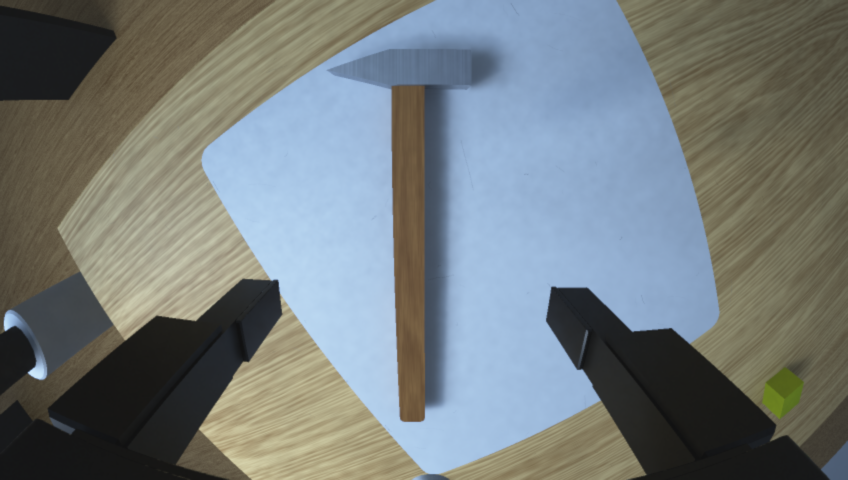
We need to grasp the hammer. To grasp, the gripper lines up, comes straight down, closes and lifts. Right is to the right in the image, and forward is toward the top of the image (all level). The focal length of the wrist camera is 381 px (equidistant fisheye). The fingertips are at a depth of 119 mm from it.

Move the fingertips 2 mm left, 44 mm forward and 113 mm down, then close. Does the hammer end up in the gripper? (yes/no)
yes

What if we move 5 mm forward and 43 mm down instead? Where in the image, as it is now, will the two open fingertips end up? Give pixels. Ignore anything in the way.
(312, 245) and (517, 250)

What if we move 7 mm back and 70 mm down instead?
(328, 254) and (503, 259)

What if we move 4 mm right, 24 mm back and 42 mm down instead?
(325, 307) and (521, 312)

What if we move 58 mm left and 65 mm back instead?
(189, 421) and (381, 448)

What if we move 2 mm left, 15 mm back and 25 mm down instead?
(301, 305) and (520, 310)

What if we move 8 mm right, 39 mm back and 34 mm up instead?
(295, 460) and (584, 458)

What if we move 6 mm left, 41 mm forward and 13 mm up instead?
(233, 176) and (557, 183)

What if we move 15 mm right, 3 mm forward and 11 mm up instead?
(314, 304) and (602, 307)
